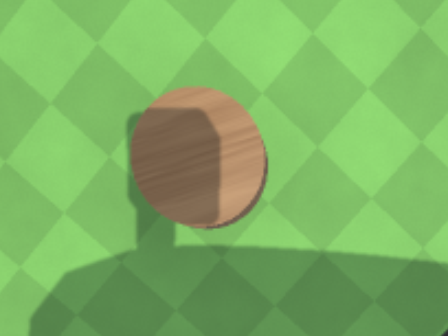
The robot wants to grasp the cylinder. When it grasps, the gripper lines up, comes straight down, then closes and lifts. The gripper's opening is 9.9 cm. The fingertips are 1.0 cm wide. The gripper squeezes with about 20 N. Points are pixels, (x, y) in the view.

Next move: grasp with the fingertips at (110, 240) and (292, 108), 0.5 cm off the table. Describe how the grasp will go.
It's held firmly, and lifts cleanly.
